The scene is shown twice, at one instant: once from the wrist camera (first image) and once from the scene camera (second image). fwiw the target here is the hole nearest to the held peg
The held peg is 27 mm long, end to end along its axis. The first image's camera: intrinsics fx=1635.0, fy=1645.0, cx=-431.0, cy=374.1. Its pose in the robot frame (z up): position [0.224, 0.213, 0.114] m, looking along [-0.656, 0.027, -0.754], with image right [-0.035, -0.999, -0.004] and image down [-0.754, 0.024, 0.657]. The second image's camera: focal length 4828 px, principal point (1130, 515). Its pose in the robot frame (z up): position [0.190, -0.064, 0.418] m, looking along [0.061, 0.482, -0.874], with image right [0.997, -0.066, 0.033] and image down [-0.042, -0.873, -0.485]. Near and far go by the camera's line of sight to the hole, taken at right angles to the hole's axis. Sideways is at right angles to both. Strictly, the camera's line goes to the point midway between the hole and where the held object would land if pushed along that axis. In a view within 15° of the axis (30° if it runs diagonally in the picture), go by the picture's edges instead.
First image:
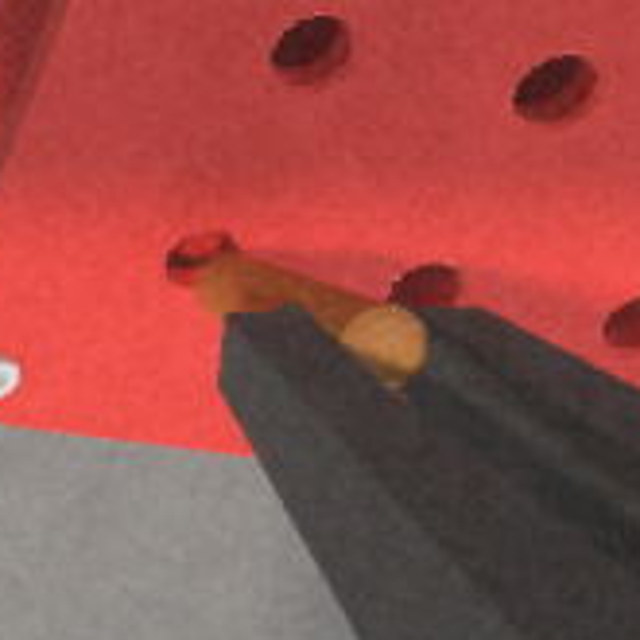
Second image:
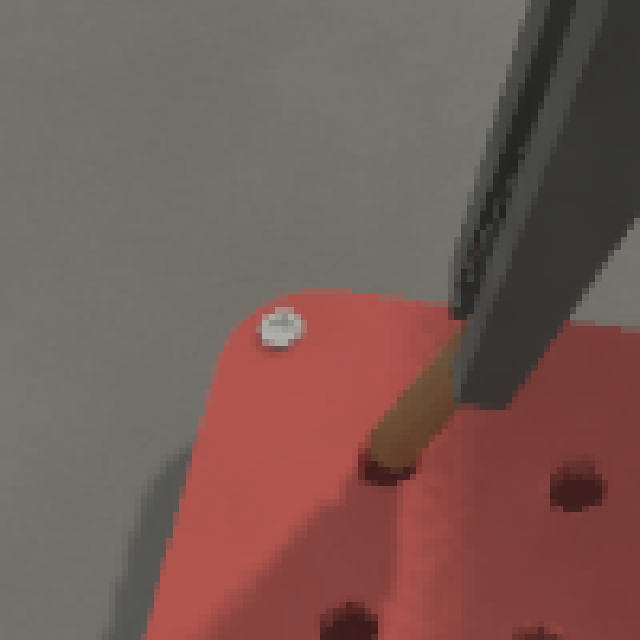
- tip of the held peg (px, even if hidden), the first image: (226, 284)
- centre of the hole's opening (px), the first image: (204, 264)
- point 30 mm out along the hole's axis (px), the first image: (342, 557)
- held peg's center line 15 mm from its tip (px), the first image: (305, 316)
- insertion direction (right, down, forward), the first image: [0.00, -0.66, 0.75]
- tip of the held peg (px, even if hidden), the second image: (389, 449)
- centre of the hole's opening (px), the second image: (387, 460)
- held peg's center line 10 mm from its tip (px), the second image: (433, 398)
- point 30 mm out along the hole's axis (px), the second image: (354, 295)
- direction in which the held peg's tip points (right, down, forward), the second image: [-0.53, 0.47, 0.71]
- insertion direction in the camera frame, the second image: [-0.03, 0.49, 0.87]
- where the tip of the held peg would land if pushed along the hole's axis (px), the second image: (392, 466)
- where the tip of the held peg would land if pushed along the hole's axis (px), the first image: (214, 259)

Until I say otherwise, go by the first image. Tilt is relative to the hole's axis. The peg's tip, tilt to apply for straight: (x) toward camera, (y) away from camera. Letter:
x

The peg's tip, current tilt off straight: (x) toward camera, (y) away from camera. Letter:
y

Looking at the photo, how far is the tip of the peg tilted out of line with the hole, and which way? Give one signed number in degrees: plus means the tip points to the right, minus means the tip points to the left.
-13.2°

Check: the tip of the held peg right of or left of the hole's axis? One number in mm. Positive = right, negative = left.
0.8

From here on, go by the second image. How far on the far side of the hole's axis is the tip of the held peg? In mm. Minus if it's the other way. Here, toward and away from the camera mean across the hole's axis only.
-0.7

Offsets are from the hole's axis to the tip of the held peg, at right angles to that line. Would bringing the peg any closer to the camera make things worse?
Yes
